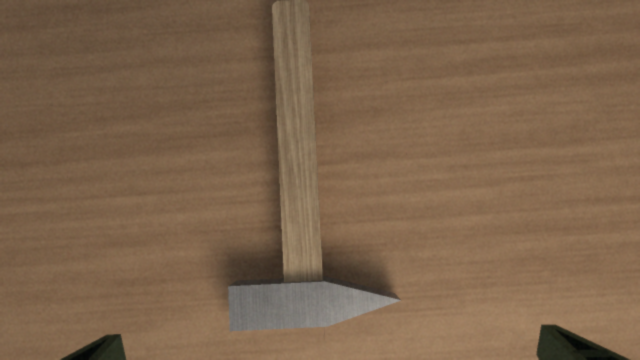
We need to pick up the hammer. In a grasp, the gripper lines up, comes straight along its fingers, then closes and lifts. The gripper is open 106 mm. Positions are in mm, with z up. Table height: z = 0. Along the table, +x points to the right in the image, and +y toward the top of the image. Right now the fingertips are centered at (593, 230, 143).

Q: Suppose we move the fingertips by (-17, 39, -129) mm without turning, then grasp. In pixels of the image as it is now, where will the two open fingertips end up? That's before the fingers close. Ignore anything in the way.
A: (199, 208) and (395, 203)

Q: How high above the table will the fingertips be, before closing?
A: 14 mm

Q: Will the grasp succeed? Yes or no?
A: Yes

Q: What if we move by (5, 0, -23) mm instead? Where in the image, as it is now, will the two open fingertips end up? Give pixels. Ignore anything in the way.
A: (173, 327) and (520, 319)

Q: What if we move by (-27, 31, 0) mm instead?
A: (27, 227) and (430, 217)

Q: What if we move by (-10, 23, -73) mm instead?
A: (178, 244) and (432, 237)

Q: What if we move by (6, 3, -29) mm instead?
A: (181, 312) and (513, 304)

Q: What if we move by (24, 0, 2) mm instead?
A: (213, 351) and (638, 342)
